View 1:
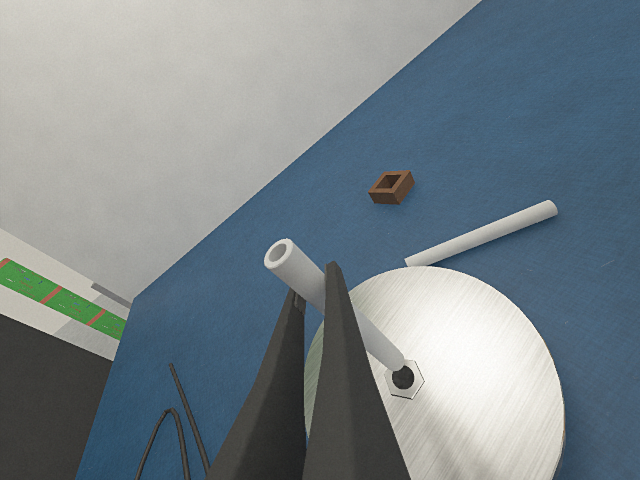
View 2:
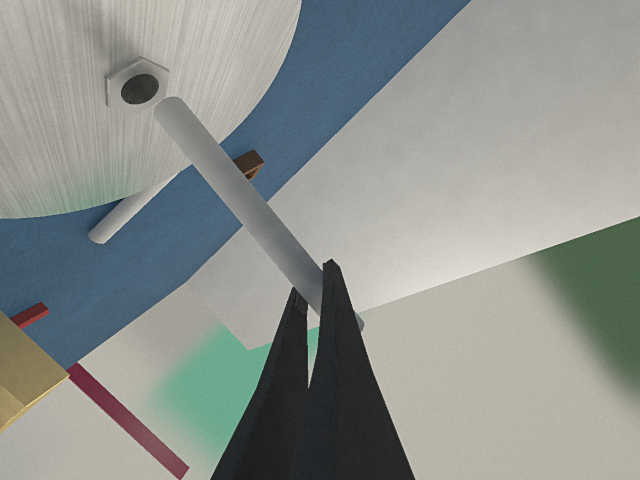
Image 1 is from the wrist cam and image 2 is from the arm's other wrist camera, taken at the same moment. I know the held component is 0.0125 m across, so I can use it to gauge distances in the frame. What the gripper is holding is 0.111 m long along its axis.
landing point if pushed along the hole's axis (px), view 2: [157, 95]
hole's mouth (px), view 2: [140, 90]
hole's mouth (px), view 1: [402, 377]
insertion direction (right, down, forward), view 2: [-0.63, -0.77, -0.13]
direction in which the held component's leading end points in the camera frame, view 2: [-0.63, -0.78, -0.06]
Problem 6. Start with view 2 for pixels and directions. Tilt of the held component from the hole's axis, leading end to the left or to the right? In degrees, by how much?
right, 1 degree
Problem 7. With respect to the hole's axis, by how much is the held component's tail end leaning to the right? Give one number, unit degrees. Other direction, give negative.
-1
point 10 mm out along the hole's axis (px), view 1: [396, 370]
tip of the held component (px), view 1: [394, 360]
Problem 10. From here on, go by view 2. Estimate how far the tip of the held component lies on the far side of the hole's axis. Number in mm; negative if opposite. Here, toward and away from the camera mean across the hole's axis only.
7.2
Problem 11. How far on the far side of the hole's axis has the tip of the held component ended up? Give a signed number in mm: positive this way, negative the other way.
7.2
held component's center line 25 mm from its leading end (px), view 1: [377, 344]
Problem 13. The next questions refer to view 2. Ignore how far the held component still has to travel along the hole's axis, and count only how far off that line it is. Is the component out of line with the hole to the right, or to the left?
right
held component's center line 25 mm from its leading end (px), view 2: [212, 162]
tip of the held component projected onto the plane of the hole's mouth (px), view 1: [398, 364]
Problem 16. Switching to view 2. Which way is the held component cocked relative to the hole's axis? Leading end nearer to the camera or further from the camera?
further
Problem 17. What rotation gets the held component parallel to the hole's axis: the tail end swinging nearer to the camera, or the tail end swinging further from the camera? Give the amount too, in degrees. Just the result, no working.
further, 4 degrees
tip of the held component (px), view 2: [169, 109]
